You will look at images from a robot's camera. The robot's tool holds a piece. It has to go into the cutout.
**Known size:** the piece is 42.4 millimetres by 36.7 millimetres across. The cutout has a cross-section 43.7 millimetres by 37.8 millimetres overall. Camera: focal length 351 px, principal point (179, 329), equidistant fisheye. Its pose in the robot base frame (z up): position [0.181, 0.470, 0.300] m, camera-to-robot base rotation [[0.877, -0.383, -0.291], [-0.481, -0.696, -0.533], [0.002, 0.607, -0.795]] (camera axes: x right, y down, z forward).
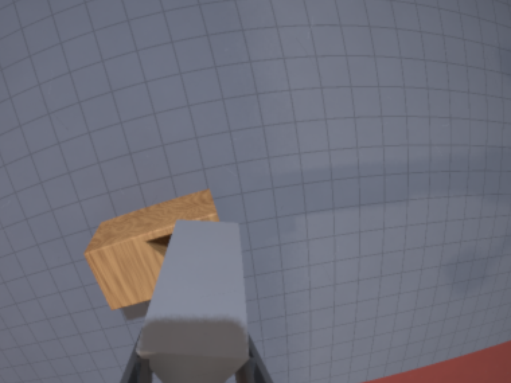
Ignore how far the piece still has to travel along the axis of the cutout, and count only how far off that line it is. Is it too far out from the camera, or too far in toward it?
Too far in toward the camera, 8.4 mm.
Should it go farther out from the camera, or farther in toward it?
Farther out from the camera, 8.4 mm.
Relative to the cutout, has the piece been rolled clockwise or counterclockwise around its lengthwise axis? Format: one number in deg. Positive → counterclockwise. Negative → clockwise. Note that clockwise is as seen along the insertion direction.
-17
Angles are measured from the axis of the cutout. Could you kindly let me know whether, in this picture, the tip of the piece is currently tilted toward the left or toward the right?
The tip is tilted toward the right.
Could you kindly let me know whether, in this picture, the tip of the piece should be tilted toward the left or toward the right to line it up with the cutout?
The tip should be tilted toward the left.
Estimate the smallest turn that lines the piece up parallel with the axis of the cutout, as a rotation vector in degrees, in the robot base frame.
[2, 6, 0]
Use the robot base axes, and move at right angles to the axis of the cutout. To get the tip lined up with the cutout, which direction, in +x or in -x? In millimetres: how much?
21.6 mm -x
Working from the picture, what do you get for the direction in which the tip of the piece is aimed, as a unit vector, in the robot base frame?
[0.11, -0.03, -0.99]
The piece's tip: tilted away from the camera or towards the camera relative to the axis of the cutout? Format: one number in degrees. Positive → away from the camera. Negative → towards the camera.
-1
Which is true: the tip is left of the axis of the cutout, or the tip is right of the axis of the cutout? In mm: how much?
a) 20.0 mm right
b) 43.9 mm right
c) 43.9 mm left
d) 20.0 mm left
a
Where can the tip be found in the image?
(207, 237)
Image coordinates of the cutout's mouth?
(179, 249)
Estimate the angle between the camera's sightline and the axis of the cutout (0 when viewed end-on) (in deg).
24
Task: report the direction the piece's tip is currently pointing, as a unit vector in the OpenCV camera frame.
[0.11, -0.63, 0.77]
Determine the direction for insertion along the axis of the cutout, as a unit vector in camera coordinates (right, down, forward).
[0.00, -0.61, 0.79]
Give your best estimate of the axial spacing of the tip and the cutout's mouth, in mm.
2.1
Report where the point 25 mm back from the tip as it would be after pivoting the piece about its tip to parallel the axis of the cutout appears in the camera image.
(209, 251)
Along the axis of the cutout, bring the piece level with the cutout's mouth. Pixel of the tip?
(206, 236)
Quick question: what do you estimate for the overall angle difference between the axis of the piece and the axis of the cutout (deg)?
7
